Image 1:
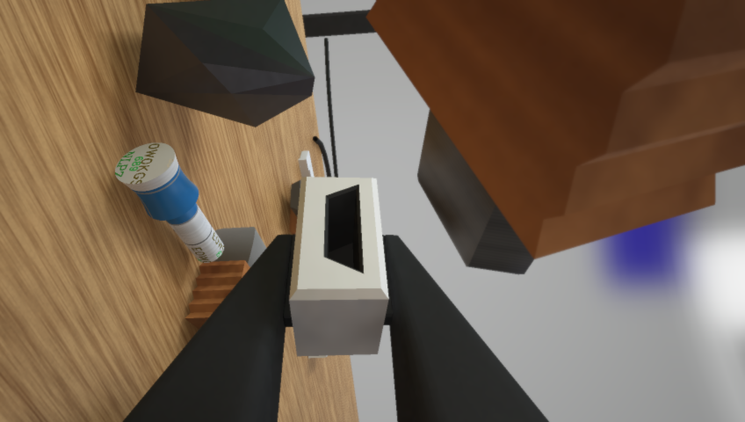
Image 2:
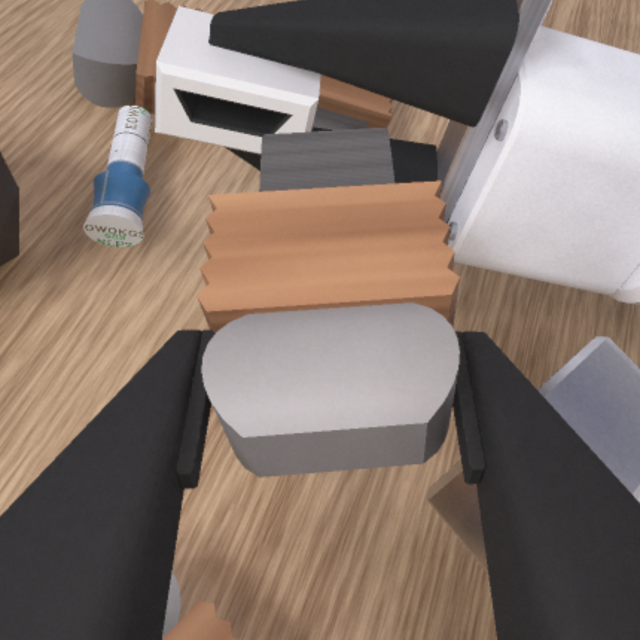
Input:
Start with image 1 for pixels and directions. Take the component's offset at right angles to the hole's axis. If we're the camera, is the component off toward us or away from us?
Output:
toward us
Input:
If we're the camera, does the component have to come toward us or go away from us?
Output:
away from us
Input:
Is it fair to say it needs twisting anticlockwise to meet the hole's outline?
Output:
No
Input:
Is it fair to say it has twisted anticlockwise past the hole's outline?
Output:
Yes
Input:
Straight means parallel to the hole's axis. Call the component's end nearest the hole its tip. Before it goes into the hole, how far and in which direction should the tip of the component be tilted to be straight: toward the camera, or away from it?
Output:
5° toward the camera
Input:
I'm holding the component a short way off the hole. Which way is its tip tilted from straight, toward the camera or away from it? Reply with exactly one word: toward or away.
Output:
away
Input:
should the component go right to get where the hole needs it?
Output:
no
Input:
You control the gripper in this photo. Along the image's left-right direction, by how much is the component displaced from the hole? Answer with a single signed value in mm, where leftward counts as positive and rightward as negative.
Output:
-20.7 mm
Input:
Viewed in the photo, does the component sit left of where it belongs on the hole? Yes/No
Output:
No
